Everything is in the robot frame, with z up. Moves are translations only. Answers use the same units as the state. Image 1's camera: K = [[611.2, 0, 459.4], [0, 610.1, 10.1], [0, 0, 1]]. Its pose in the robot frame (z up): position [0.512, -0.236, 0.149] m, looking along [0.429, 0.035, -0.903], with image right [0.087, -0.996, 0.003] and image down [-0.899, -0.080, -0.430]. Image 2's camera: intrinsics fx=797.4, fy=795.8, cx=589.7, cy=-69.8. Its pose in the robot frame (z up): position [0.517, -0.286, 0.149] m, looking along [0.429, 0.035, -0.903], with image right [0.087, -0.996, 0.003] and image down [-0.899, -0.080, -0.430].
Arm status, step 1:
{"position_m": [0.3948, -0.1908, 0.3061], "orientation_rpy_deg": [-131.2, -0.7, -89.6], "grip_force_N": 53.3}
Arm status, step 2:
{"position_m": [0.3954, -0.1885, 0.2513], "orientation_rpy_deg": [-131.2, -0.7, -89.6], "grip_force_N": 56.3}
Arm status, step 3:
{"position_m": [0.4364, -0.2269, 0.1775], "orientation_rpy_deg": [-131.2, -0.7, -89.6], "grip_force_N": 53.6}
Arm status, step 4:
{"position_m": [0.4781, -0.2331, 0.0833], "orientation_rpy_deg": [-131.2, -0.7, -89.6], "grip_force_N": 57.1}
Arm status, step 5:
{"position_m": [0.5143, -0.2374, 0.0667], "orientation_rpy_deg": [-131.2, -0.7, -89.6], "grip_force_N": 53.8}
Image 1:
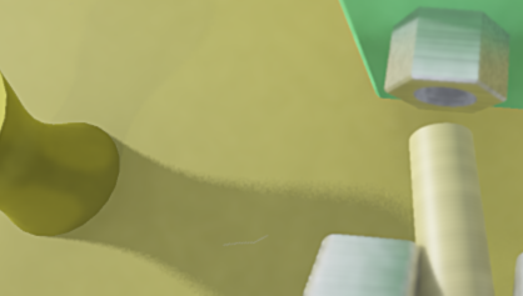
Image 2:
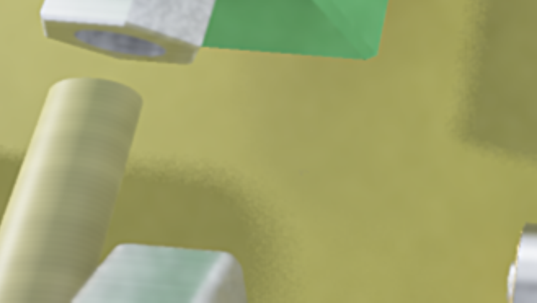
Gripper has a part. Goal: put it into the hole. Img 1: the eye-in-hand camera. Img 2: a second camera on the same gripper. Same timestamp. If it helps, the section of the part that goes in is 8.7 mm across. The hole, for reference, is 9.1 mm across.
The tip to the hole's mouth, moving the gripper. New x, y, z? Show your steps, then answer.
Now at [0.5143, -0.2374, 0.0667]
Move by [0.0063, 0.0001, -0.0009]
x: 0.5143 + 0.0063 = 0.5206
y: -0.2374 + 0.0001 = -0.2373
z: 0.0667 - 0.0009 = 0.0658
=> [0.5206, -0.2373, 0.0658]

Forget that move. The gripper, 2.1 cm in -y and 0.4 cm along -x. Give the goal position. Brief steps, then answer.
Now at [0.5143, -0.2374, 0.0667]
Move by [-0.0040, -0.0210, 0.0000]
x: 0.5143 - 0.0040 = 0.5103
y: -0.2374 - 0.0210 = -0.2584
z: 0.0667 + 0.0000 = 0.0667
=> [0.5103, -0.2584, 0.0667]
